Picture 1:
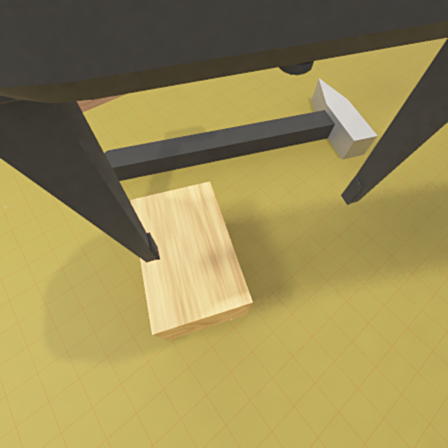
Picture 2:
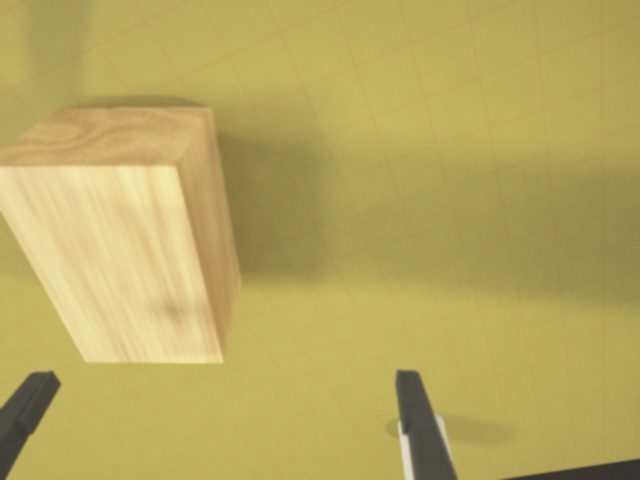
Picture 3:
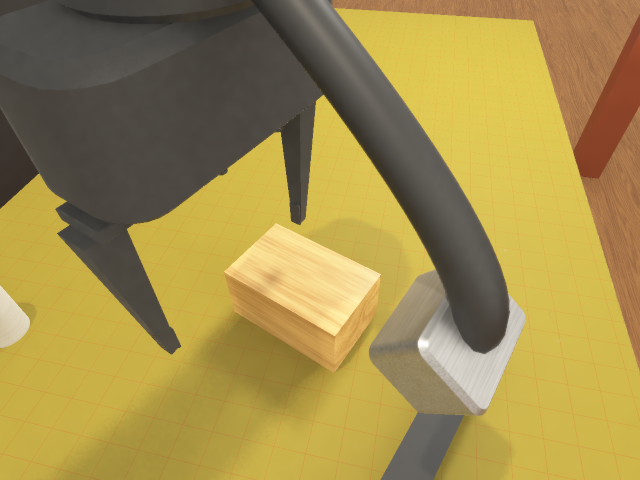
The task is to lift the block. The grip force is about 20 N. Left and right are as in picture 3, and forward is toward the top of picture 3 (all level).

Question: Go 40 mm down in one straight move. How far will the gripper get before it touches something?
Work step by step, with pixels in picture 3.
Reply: Path of the gripper's tip: [243, 276] to [251, 315]
Height above the table: 73 mm to 33 mm
After 28 mm, a finger hits the block at [301, 254].
Answer: About 28 mm
